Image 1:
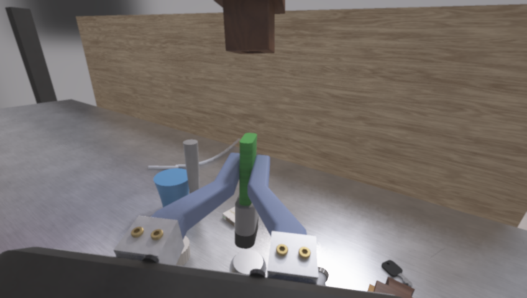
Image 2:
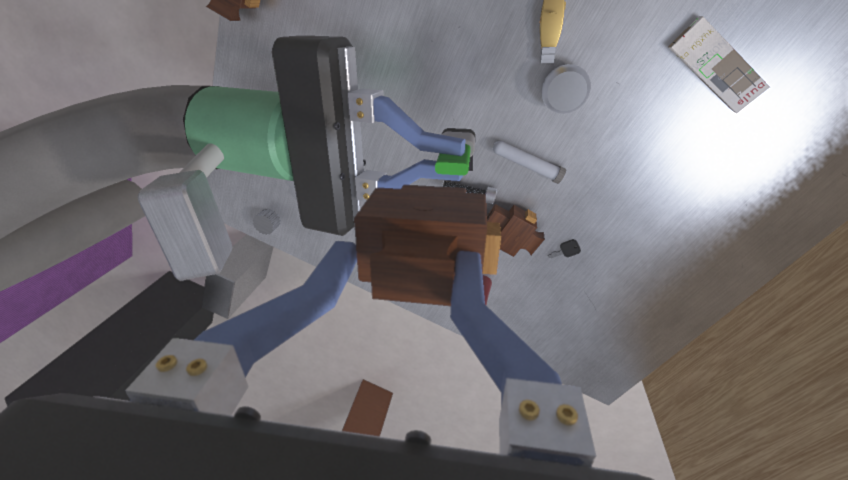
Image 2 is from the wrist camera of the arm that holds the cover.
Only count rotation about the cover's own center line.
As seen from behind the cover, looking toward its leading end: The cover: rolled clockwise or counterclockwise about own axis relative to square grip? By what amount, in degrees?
0°
